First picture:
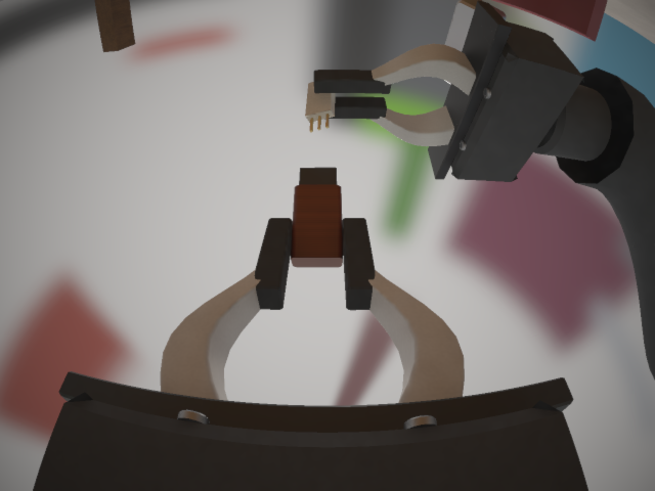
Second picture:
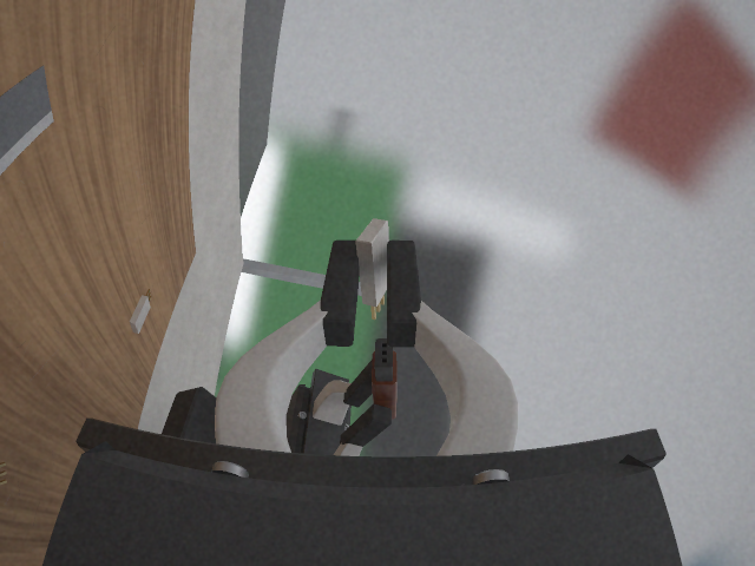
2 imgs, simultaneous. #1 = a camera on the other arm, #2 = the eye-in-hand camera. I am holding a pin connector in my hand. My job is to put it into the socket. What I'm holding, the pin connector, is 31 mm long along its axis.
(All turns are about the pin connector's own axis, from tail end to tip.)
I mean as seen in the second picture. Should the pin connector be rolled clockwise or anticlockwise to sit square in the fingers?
Anticlockwise

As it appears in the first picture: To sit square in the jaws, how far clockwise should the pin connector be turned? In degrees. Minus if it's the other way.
21.4
